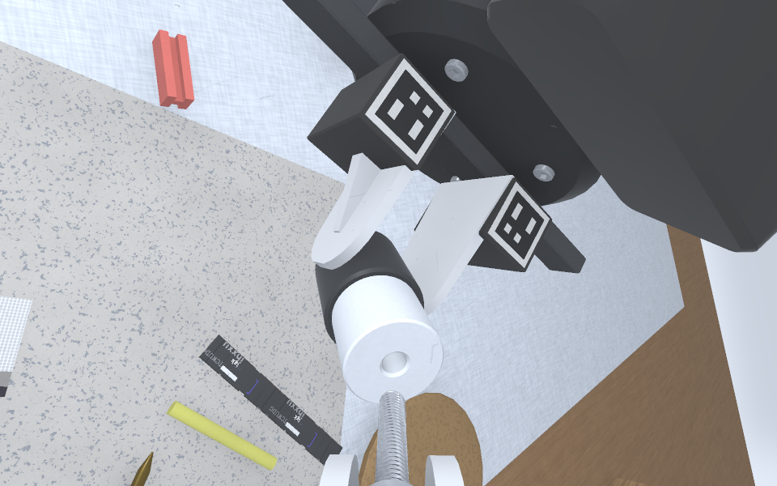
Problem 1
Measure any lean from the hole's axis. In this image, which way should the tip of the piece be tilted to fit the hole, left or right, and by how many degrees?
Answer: Left, 9 degrees

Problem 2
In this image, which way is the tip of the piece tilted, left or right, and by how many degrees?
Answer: Right, 9 degrees

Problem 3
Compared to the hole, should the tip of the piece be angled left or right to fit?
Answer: Left.

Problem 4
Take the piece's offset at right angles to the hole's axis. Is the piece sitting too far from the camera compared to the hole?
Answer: No

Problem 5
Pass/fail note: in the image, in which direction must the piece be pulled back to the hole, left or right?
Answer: Right

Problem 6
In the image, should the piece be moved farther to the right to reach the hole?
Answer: Yes

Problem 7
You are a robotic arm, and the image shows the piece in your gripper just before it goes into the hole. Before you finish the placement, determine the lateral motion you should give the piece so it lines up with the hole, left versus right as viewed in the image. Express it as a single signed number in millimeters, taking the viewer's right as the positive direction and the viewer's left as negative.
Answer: +2.5 mm

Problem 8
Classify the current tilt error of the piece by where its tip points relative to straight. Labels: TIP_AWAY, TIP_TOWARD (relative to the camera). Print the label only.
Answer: TIP_AWAY

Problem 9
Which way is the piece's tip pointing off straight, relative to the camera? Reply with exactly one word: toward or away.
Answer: away

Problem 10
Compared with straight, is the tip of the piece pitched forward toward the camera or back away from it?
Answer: The tip is pitched back away from the camera.
